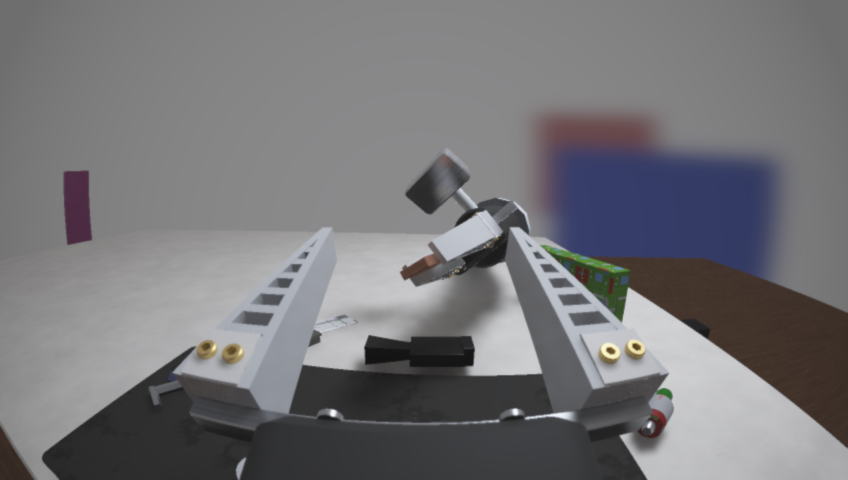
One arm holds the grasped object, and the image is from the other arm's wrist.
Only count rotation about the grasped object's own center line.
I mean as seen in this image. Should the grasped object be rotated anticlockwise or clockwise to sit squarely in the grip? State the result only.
anticlockwise
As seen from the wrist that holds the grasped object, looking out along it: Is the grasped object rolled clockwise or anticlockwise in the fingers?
anticlockwise
